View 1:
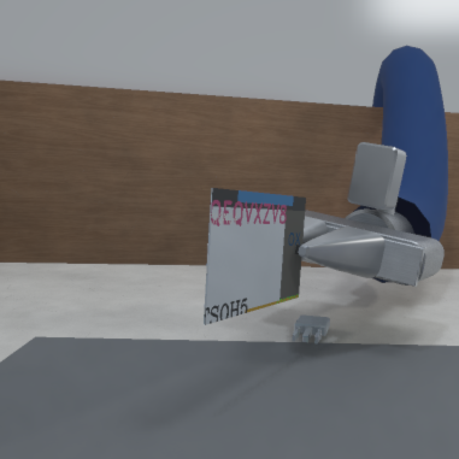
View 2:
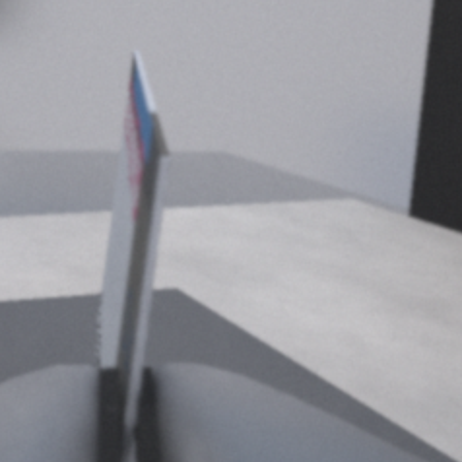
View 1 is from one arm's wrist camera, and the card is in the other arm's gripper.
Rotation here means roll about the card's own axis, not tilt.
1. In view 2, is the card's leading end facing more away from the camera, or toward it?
away
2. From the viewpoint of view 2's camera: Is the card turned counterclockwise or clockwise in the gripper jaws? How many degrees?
8° clockwise
